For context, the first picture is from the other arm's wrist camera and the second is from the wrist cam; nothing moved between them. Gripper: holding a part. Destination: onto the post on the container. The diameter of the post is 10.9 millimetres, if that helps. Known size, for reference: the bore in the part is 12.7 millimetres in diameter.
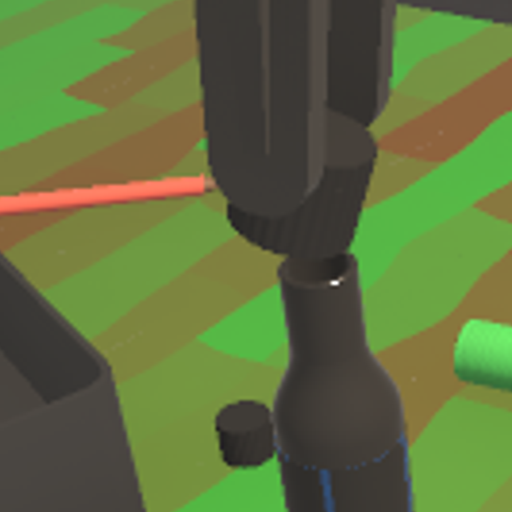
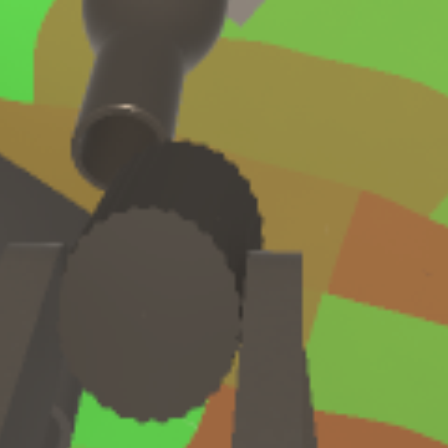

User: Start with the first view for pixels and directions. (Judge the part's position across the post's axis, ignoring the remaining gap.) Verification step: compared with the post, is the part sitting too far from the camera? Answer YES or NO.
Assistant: NO
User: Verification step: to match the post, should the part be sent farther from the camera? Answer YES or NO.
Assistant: YES
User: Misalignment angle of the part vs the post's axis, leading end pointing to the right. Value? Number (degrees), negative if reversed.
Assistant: -19
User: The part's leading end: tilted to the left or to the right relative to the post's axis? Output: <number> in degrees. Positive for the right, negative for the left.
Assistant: -19
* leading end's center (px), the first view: (290, 223)
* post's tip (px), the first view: (317, 265)
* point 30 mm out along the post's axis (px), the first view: (288, 52)
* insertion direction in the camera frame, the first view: [0.10, 0.80, 0.59]
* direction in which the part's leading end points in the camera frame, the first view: [-0.24, 0.77, 0.60]
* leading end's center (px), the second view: (180, 232)
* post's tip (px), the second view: (120, 151)
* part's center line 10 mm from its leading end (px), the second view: (155, 293)
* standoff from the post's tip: 11 mm
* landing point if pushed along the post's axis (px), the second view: (193, 144)
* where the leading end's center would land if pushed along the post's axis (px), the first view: (300, 296)
